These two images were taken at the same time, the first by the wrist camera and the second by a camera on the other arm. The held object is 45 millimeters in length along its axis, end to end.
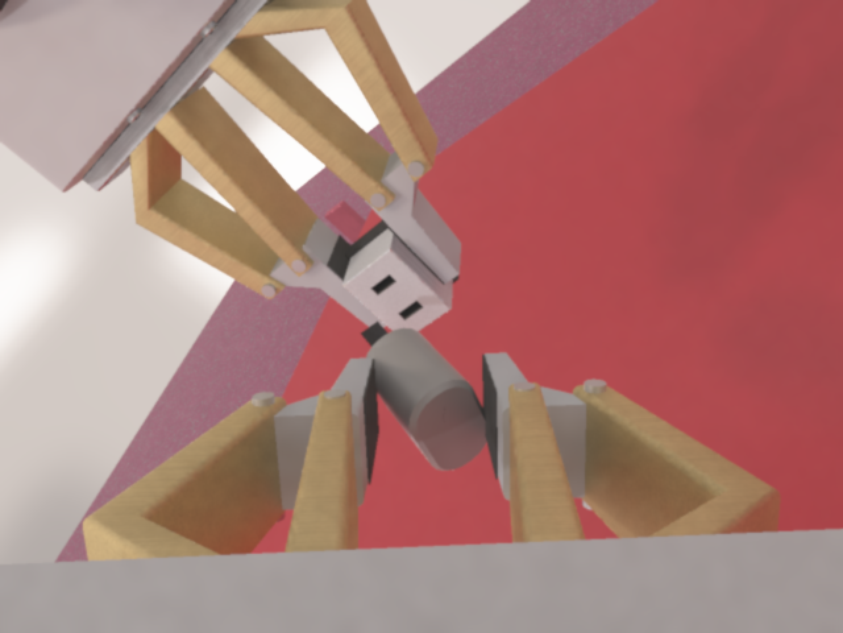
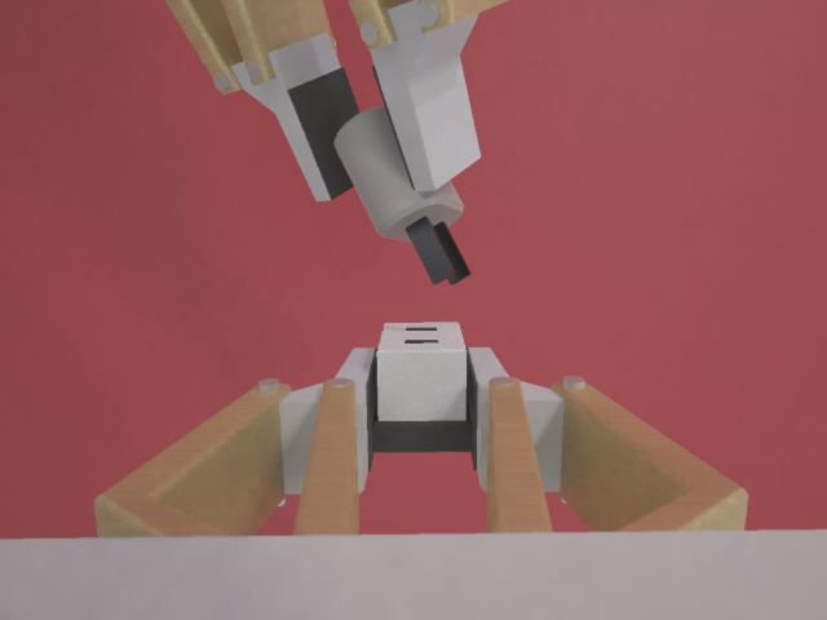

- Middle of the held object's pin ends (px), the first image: [377, 341]
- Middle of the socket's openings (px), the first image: [397, 297]
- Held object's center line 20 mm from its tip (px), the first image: [408, 377]
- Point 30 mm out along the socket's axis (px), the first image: [387, 358]
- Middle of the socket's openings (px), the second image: [421, 335]
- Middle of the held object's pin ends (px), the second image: [453, 279]
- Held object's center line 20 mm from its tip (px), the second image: [419, 212]
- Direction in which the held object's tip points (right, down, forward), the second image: [0.44, 0.88, -0.16]
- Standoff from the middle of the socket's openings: 14.0 mm
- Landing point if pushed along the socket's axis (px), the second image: [453, 332]
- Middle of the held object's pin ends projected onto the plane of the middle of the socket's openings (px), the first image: [382, 315]
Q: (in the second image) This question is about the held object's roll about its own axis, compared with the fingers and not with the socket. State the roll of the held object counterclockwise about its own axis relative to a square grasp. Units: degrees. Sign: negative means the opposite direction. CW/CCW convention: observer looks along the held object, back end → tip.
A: 20.9
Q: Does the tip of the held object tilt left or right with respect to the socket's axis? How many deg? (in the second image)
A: 26.3 degrees right
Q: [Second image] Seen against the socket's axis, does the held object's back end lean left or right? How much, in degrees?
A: 26.3 degrees left
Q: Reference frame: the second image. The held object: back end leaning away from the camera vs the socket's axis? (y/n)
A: Yes
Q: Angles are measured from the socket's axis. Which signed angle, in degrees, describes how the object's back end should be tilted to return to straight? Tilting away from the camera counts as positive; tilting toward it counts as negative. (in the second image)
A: -20.6°
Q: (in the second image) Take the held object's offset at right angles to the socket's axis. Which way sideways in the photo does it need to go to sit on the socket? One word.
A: left
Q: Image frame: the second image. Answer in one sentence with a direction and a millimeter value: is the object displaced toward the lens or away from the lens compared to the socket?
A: It is displaced 2.2 mm away from the lens.
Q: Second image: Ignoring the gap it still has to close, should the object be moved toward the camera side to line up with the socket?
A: Yes
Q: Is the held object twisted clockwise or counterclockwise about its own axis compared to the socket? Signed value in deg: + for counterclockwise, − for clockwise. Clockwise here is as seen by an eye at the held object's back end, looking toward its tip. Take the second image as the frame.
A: -19.4
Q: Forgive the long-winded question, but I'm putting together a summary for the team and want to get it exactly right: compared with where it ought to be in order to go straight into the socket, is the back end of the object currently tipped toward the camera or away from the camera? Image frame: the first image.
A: Toward
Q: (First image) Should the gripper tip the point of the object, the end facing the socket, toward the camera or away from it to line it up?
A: Toward the camera
